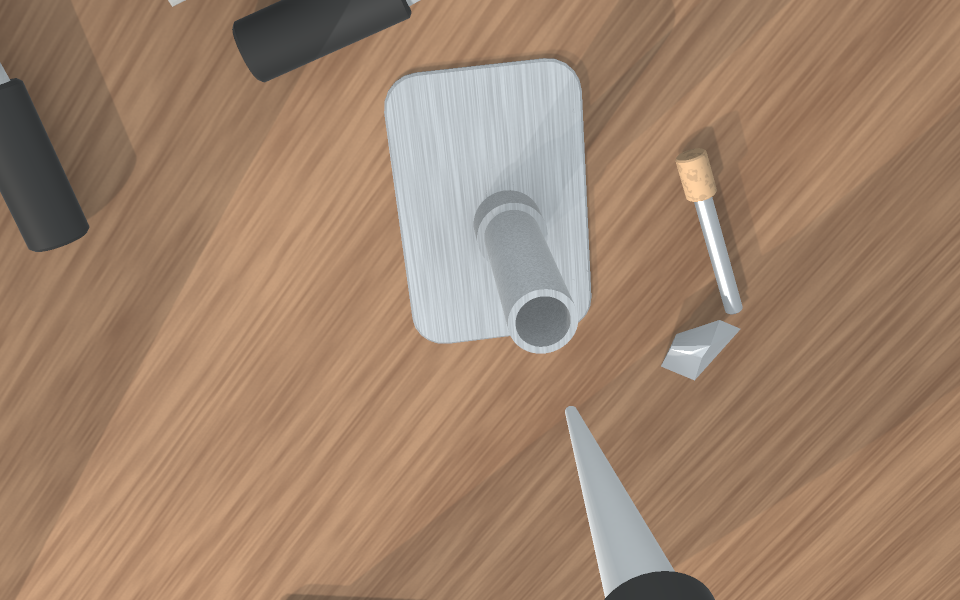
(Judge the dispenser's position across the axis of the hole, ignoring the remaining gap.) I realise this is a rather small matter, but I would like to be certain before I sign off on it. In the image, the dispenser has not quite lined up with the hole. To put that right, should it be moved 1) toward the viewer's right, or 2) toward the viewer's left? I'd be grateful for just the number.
1
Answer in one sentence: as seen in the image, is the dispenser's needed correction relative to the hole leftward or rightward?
Its needed correction is rightward.
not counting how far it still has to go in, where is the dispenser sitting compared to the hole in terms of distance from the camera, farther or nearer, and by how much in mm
farther, 0.9 mm
